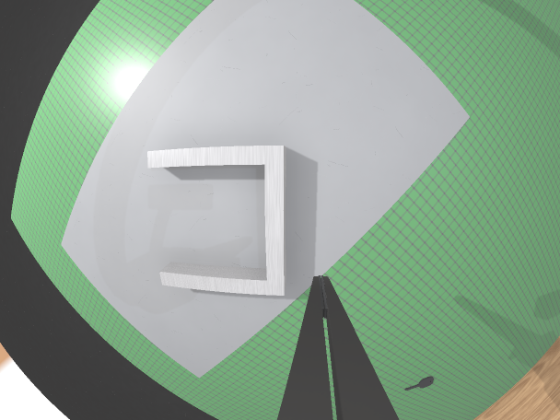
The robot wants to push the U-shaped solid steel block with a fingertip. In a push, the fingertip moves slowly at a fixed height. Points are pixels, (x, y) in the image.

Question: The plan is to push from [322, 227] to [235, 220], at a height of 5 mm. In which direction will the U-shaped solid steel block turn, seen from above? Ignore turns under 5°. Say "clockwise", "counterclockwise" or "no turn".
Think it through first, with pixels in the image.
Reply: In the image, it goes mostly left.
The center of mass is at [232, 221].
The push's line passes through the center of mass.
Pushing left, through the center of mass, slides it with almost no turn.
Answer: no turn
